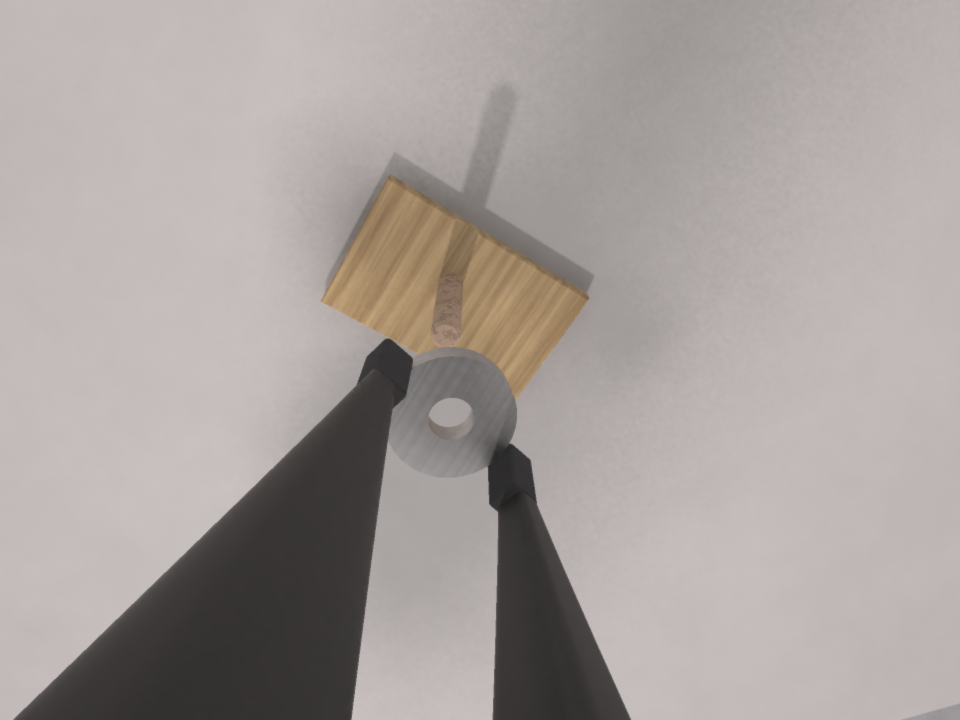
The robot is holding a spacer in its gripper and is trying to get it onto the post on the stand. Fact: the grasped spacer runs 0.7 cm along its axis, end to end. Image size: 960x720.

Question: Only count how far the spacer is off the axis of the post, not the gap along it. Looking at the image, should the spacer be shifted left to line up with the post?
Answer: Yes

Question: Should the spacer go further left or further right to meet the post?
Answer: left

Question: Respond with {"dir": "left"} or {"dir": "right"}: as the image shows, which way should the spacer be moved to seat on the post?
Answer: {"dir": "left"}

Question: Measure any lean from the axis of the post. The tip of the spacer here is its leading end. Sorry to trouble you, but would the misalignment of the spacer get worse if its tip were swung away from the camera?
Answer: Yes

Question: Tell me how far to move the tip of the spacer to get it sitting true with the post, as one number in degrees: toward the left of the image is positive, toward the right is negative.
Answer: -6°

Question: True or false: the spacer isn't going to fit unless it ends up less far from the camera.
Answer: False

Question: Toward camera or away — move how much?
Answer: 3 mm away from the camera.
